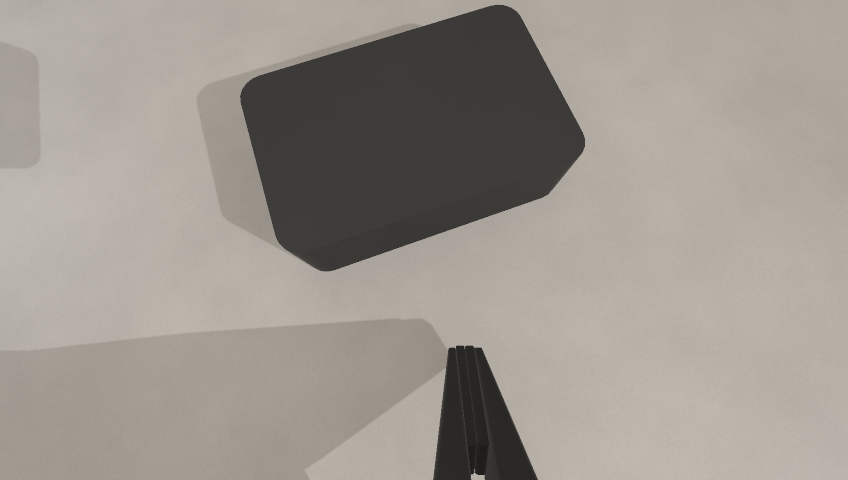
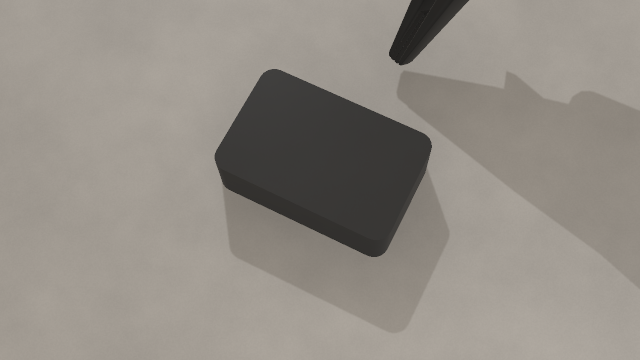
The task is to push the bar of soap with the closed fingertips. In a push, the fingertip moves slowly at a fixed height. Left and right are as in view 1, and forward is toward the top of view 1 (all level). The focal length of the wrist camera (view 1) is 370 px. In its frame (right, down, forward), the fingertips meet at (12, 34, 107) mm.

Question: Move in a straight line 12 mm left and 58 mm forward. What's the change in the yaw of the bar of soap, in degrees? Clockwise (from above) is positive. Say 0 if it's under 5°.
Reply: 0
